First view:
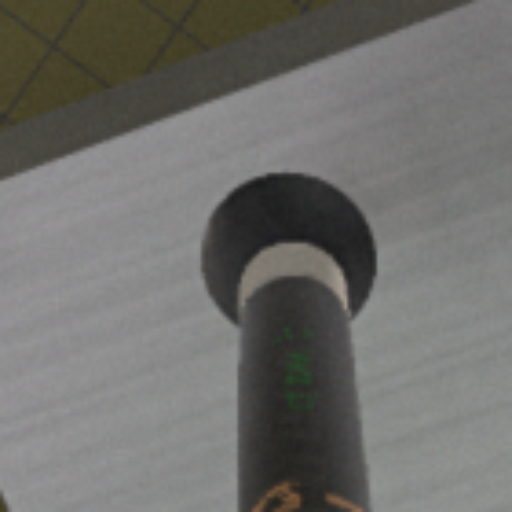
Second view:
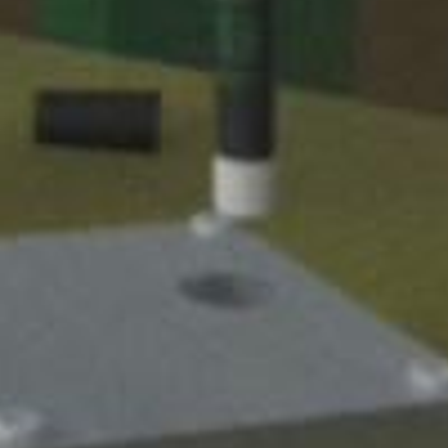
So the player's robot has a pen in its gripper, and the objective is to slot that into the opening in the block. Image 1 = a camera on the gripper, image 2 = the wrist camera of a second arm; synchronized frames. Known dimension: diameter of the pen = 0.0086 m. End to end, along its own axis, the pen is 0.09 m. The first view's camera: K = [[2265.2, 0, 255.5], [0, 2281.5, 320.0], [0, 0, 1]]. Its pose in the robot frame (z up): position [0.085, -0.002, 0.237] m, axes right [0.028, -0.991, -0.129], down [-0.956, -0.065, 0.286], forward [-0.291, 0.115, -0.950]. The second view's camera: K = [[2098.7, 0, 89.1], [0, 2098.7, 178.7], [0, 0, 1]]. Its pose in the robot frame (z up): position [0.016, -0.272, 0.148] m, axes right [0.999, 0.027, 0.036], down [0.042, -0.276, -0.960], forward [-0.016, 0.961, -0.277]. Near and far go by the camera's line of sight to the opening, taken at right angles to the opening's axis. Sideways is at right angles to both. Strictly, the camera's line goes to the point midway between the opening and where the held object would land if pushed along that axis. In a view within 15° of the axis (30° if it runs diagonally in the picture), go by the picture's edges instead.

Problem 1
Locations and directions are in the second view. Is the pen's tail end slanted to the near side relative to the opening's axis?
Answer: yes
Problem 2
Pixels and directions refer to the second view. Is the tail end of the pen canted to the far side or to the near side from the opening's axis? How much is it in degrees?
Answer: 7.9° to the near side
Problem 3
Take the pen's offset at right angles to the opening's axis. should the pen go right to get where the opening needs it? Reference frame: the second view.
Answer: no
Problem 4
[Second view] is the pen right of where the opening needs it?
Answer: yes
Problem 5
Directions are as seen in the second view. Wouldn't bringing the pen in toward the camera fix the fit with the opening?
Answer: No
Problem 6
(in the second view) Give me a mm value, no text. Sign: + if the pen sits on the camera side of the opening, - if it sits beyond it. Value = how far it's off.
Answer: 1.7
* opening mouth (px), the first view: (288,259)
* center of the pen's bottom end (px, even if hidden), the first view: (292,289)
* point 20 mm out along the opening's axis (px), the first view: (258,326)
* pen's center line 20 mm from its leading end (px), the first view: (297,381)
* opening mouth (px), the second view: (232,290)
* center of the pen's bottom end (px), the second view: (245,209)
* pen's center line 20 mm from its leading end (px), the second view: (246,79)
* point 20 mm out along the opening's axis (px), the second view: (239,158)
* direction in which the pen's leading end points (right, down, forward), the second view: [0.02, 0.92, 0.40]
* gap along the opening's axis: 1.29 cm
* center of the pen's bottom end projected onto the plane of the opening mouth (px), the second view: (240,294)
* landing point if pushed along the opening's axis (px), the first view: (309,248)
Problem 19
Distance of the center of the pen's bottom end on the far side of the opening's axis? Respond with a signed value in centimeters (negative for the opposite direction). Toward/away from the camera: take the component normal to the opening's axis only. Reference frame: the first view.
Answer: -0.17
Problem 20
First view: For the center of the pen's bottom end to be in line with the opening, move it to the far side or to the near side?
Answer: far side
